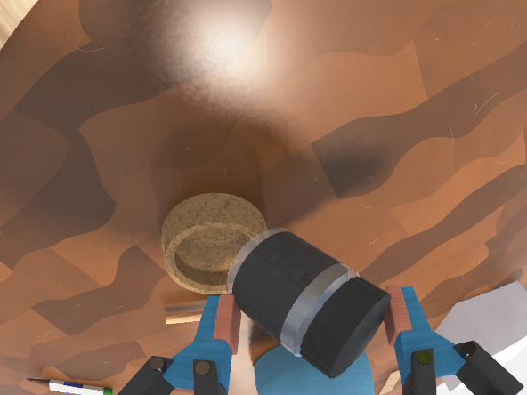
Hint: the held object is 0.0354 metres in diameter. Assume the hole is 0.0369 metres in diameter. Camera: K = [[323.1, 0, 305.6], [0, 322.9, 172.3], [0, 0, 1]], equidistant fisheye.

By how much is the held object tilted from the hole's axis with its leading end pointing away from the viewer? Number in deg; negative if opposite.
2

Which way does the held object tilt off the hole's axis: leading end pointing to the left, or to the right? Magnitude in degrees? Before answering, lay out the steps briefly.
Leading end at (259, 265)
30 mm back along its center line: (318, 308)
If it were straight, that would be at (276, 331)
The difference has a component of 47.1 px to the right
At about 2.97 px/mm, that's 47.1 / 2.97 = 15.9 mm
Its back end leans asin(15.9 / 30) = 32° that way, so its leading end points to the left
Answer: 32° left

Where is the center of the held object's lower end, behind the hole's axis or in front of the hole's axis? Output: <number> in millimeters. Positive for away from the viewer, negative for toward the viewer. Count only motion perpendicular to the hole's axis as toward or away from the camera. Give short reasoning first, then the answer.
Leading end at (259, 265), hole at (217, 262)
Gap along the axis ≈ 12.7 mm
Pushed straight in, it lands at (253, 243)
Its miss has a component of 13.6 px toward the viewer
Scale that way ≈ 1.63 px/mm
Offset = 13.6 / 1.63 = 8.3 mm
Answer: -8.3

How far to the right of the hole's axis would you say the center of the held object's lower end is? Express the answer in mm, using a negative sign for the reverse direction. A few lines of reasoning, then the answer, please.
Leading end at (259, 265), hole at (217, 262)
Gap along the axis ≈ 12.7 mm
Pushed straight in, it lands at (253, 243)
Its miss has a component of 39.2 px to the right
Scale that way ≈ 2.36 px/mm
Offset = 39.2 / 2.36 = 16.6 mm
Answer: 16.6

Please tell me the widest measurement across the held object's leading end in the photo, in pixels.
80

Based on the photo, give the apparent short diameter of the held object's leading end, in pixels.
44

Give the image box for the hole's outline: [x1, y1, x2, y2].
[174, 230, 259, 288]

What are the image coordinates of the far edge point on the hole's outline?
(223, 288)

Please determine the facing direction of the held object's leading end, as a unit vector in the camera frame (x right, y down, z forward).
[-0.75, -0.35, 0.56]

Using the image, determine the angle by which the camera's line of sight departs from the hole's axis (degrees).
47

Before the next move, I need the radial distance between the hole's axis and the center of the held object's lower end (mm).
18.6
